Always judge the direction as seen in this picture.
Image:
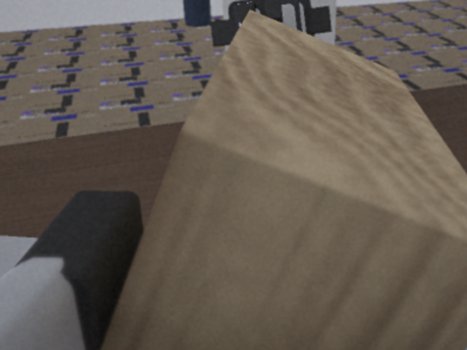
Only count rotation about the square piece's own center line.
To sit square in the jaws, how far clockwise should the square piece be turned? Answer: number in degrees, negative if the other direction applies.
-23
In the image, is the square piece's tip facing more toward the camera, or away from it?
away
